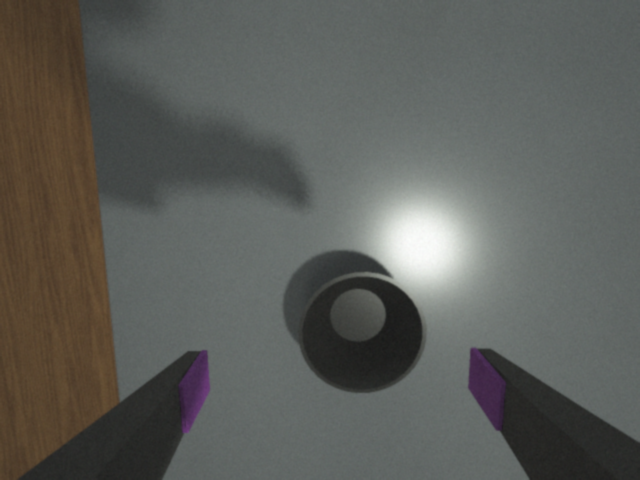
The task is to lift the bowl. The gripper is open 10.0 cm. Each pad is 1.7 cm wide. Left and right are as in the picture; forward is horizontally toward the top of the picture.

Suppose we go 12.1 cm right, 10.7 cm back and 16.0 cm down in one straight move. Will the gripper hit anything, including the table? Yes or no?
No
